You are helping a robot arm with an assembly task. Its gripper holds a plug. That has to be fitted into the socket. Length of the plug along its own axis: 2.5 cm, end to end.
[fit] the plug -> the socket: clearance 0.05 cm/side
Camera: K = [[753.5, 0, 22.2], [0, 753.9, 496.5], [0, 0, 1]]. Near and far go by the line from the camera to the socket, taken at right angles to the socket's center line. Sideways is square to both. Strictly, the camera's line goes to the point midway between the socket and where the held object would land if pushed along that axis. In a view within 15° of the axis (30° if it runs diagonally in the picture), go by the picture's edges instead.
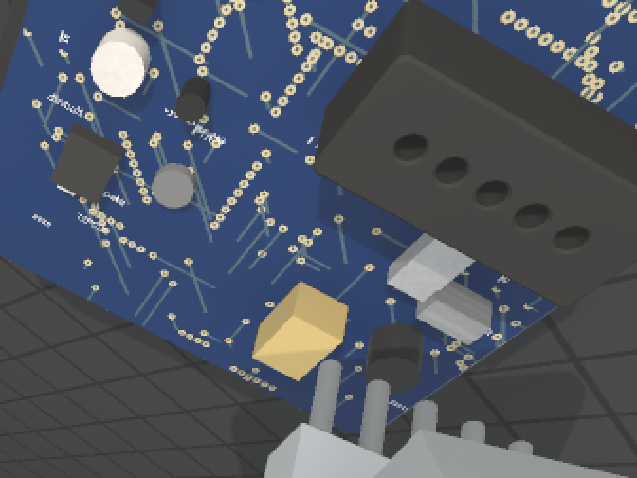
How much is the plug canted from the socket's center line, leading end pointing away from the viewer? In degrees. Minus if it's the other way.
-1

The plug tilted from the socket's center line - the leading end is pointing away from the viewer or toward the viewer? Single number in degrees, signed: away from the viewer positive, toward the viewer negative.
-1

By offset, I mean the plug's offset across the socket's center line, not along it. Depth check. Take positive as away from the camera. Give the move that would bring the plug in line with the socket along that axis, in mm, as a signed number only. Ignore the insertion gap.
-5.8

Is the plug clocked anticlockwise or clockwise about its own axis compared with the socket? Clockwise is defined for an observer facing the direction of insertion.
anticlockwise

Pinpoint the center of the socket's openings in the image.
(491, 195)

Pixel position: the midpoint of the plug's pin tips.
(425, 407)

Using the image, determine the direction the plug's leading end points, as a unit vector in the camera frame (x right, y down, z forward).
[0.33, -0.81, 0.48]

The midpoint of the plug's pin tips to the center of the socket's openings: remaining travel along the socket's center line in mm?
24.4 mm
